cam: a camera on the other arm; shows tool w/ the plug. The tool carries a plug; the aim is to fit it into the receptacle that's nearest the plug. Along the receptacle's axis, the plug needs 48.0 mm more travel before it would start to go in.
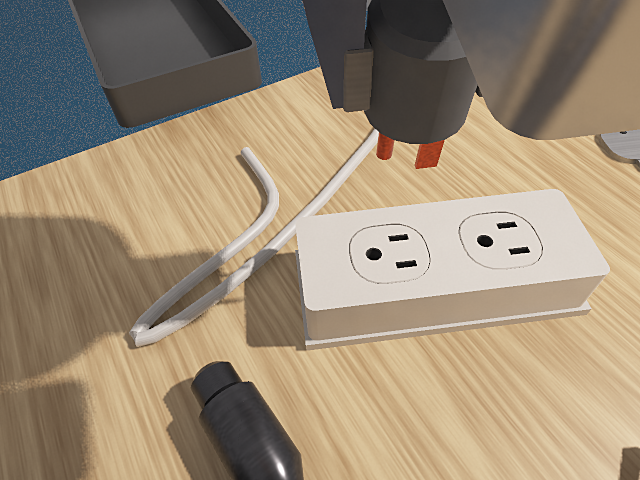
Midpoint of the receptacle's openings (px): (389, 252)
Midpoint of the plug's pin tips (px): (403, 152)
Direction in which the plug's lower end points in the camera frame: [0.02, 0.53, 0.85]
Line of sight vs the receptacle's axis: 37 degrees
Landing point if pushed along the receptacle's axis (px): (389, 249)
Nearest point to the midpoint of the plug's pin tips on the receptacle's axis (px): (402, 156)
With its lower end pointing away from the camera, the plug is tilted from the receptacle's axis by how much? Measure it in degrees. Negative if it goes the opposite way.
6
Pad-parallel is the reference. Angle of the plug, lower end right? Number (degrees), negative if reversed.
0
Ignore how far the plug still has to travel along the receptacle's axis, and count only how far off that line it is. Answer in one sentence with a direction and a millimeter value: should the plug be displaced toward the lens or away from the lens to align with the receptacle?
It should be displaced 1.4 mm toward the lens.
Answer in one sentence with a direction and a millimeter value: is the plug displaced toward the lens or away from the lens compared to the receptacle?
It is displaced 1.4 mm away from the lens.
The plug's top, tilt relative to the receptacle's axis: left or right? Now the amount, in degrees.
Right, 2 degrees
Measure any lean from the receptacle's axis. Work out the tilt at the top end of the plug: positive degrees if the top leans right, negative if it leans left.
+2°
